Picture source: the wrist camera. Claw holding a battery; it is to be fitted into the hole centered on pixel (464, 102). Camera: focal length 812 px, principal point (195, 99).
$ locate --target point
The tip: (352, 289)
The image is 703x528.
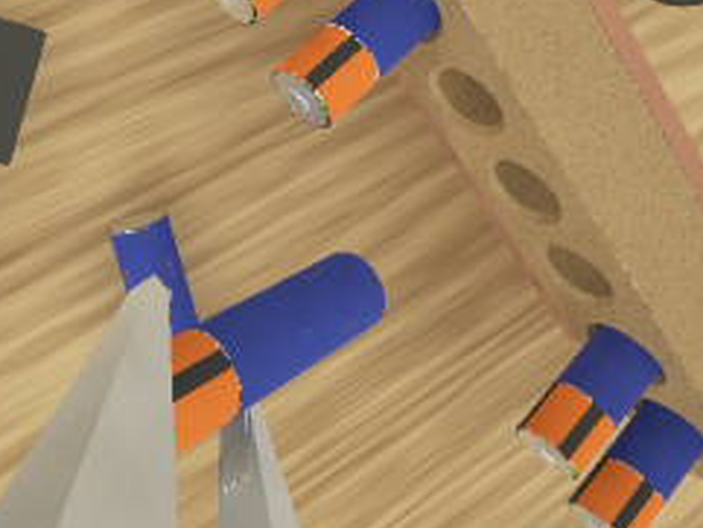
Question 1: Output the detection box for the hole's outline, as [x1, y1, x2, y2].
[434, 72, 497, 130]

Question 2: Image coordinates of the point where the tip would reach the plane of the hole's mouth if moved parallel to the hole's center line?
(503, 133)

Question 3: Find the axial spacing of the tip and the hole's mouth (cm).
5.66 cm

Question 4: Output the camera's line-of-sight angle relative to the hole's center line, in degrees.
60°

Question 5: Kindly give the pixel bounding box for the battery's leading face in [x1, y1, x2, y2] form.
[320, 251, 386, 327]

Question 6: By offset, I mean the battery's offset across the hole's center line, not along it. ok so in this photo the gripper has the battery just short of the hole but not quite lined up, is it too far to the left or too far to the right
too far to the right

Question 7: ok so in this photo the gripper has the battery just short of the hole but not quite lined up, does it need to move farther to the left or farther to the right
farther to the left

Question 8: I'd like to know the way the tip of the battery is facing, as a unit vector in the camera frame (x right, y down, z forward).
[0.71, -0.18, 0.68]

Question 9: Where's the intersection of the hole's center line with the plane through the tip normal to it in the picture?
(313, 252)

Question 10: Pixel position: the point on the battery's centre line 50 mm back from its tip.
(198, 380)

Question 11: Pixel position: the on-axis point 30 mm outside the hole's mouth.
(387, 178)

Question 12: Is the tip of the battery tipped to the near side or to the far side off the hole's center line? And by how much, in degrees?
far side, 32°

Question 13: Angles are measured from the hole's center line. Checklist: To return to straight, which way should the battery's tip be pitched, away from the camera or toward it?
The tip should be pitched 32° toward the camera.
